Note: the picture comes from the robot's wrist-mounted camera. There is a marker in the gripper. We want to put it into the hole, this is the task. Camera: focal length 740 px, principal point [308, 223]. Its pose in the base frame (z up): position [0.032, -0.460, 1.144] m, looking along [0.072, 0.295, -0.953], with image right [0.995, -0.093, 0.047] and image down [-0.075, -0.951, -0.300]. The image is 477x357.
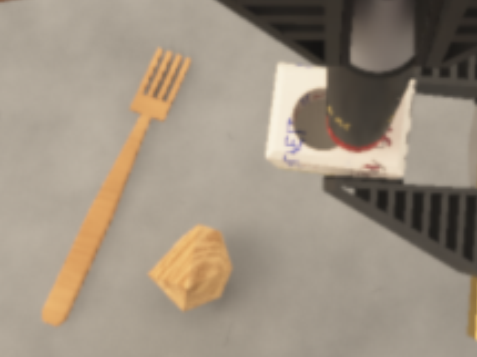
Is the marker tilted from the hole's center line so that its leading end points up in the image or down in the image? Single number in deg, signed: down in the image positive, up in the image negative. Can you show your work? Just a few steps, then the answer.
Leading end at [357, 122]
50 mm back along its center line: [367, 77]
If it were straight, that would be at [368, 94]
The difference has a component of 17.7 px up in the image
At about 4.88 px/mm, that's 17.7 / 4.88 = 3.6 mm
Its back end leans asin(3.6 / 50) = 4° that way, so its leading end points down in the image
So: 4
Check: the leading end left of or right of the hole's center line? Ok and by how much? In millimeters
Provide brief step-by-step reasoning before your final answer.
Leading end at [357, 122], hole at [323, 119]
Gap along the axis ≈ 0.6 mm
Pushed straight in, it lands at [357, 122]
Its miss has a component of 34.3 px right
Scale that way ≈ 3.65 px/mm
Offset = 34.3 / 3.65 = 9.4 mm
So: Right, 9.4 mm
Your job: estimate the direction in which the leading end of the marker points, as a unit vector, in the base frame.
[0.09, 0.24, -0.96]
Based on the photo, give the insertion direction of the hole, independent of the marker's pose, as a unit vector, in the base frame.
[0.10, 0.31, -0.94]
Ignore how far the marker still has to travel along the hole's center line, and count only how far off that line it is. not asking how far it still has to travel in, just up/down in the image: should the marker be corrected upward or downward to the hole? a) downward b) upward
b
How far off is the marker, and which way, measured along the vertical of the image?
1.0 mm toward the bottom
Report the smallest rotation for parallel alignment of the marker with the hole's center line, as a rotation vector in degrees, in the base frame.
[4, 0, 0]
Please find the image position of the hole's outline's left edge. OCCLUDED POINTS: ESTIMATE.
[291, 119]
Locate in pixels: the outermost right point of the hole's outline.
[355, 119]
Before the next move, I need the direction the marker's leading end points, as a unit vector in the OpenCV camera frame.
[0.03, 0.05, 1.00]
